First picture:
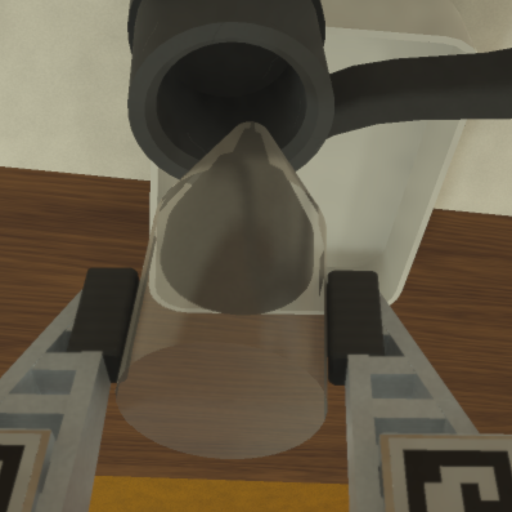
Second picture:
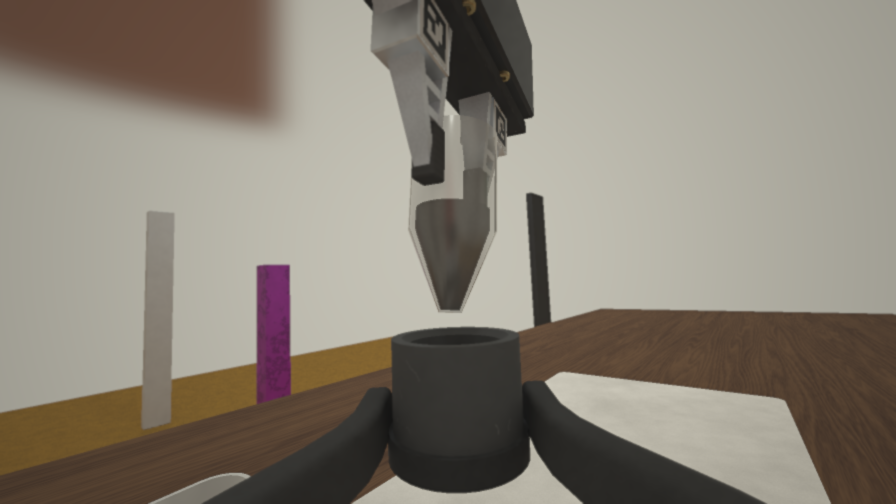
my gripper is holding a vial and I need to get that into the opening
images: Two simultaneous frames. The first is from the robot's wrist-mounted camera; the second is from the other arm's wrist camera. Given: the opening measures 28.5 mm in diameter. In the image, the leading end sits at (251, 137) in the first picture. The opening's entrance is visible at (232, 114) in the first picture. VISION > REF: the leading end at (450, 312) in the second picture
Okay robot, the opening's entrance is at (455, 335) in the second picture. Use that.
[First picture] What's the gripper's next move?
Tilt the vial's tail end 6.9 degrees to the right, pivoting on its leading end. Move the vial 3.1 mm to the left. Then guide it straight in.
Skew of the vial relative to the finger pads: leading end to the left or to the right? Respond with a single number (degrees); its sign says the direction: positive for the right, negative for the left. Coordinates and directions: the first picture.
1.1
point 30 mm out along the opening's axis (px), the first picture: (239, 228)
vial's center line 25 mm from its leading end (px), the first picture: (240, 234)
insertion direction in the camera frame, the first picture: [-0.09, -0.72, 0.69]
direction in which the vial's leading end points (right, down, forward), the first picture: [0.03, -0.71, 0.70]
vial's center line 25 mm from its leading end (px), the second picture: (452, 231)
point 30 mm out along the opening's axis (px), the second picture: (451, 237)
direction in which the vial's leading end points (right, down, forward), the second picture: [-0.03, 0.98, -0.18]
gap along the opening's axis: 7.1 mm
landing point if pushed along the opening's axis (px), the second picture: (450, 336)
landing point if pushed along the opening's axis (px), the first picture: (249, 113)
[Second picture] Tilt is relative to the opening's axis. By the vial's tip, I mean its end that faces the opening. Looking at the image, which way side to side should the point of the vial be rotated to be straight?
Right
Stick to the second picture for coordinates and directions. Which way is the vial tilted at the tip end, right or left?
Left
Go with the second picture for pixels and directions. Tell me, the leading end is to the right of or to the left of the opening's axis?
left
